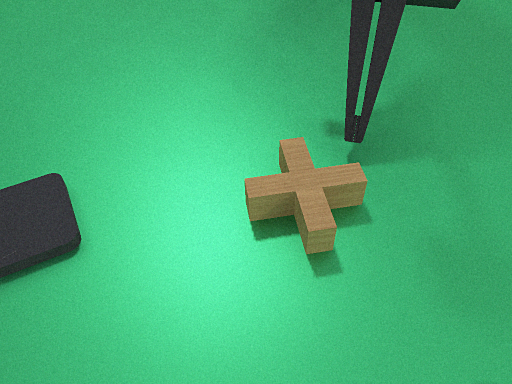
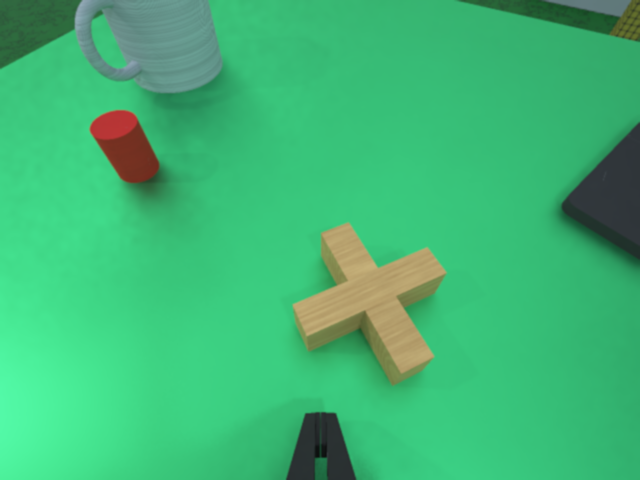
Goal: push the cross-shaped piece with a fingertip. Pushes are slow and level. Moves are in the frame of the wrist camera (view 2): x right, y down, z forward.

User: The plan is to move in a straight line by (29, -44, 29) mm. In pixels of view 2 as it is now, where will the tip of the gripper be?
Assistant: (375, 309)

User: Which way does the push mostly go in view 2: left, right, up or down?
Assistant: up

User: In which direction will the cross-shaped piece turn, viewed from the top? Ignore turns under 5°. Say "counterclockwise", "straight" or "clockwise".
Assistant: counterclockwise
